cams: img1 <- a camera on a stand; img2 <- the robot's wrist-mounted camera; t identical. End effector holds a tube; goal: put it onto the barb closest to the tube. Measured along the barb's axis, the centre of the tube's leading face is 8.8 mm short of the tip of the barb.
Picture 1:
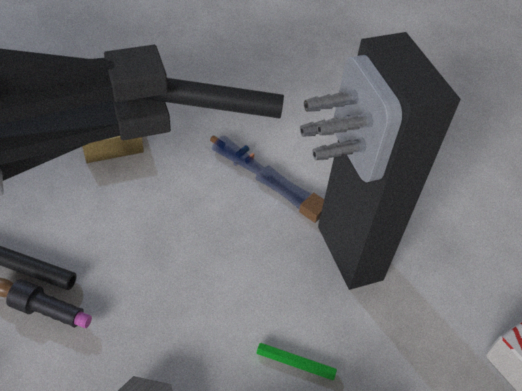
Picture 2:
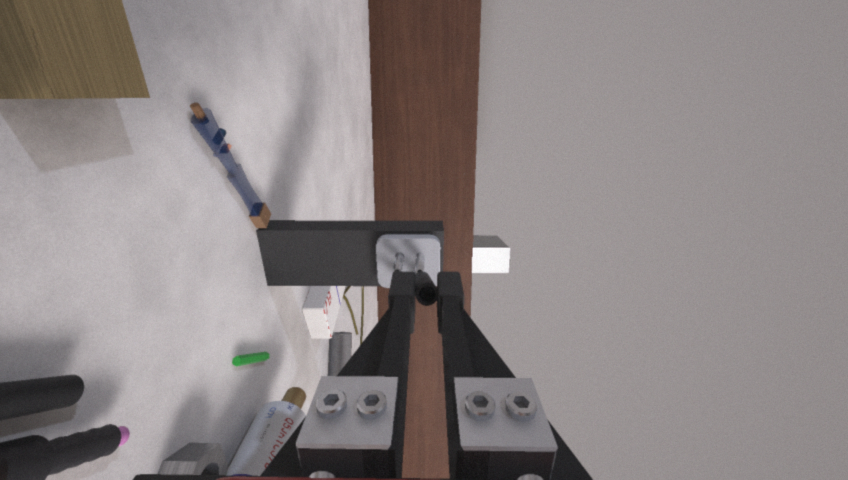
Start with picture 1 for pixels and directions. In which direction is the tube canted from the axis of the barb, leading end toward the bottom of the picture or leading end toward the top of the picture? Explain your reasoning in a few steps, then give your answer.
Leading end at (282, 106)
30 mm back along its center line: (194, 94)
If it were straight, that would be at (196, 122)
The difference has a component of 28.8 px toward the top of the picture
At about 3.03 px/mm, that's 28.8 / 3.03 = 9.5 mm
Its tail end leans asin(9.5 / 30) = 18° that way, so its leading end points toward the bottom of the picture
Answer: down
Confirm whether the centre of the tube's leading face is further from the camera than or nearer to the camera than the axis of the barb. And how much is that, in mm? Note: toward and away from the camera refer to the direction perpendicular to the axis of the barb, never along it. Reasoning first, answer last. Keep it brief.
Picture 1: leading end at (282, 106), barb at (306, 105)
Picture 2: leading end at (421, 279), barb at (419, 271)
Let g be the gap along the axis, d the offset away from picture 1's camera, and s the offset downward in picture 1
s ≈ -1.2 mm
In picture 1 it looks 8.0 mm out along the axis: 0.94 g + 0.35 d = 8.0
In picture 2 it looks 3.8 mm out along the axis: 0.47 g - 0.6 d + 0.64 s = 3.8
Solving: g = 8.8 mm, d = -0.7 mm
Answer: nearer, 0.7 mm
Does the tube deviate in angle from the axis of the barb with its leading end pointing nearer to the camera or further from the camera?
nearer
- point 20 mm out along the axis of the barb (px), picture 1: (251, 116)
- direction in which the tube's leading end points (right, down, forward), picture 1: [0.99, 0.14, 0.03]
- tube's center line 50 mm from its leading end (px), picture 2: (426, 292)
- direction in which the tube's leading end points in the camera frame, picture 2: [-0.03, 0.01, 1.00]
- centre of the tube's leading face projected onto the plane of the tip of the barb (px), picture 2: (422, 271)
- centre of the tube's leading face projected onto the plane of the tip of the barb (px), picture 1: (306, 102)
